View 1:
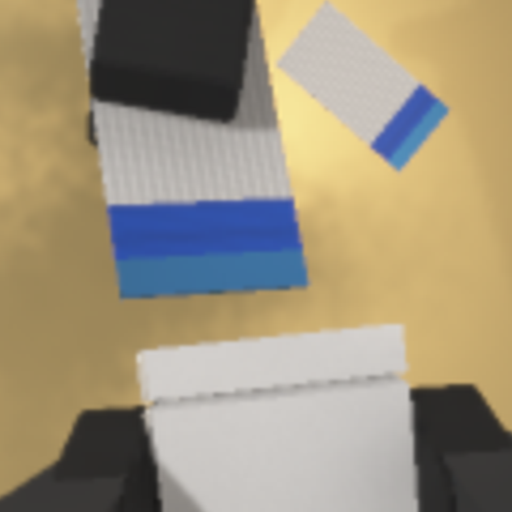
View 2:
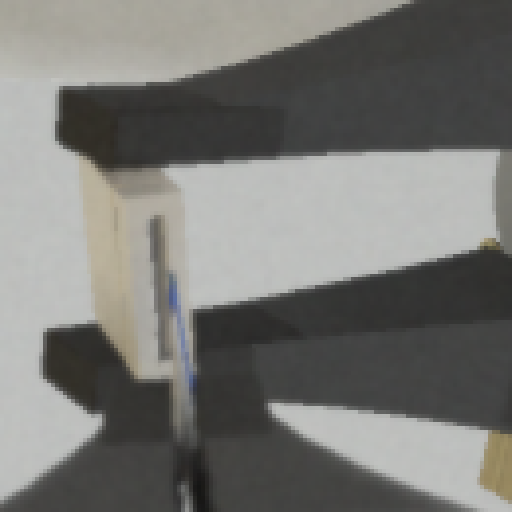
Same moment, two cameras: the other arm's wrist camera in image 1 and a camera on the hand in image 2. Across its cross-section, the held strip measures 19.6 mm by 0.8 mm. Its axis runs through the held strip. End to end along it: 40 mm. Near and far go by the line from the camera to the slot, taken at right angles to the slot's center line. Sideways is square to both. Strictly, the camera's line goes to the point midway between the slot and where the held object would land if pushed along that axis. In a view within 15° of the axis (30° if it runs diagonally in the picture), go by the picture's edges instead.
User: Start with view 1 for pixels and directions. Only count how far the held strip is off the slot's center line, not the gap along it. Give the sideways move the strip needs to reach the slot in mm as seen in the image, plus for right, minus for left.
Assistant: +4.7 mm
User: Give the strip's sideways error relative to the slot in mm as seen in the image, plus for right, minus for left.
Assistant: -4.7 mm
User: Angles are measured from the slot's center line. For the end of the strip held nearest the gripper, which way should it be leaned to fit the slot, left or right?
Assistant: right
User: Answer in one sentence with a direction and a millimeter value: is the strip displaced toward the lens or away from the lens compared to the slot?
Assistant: It is displaced 1.7 mm toward the lens.
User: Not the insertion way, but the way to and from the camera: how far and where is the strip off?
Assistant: 1.7 mm too close to the camera
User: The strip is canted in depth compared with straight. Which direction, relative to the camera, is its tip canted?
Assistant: Toward the camera
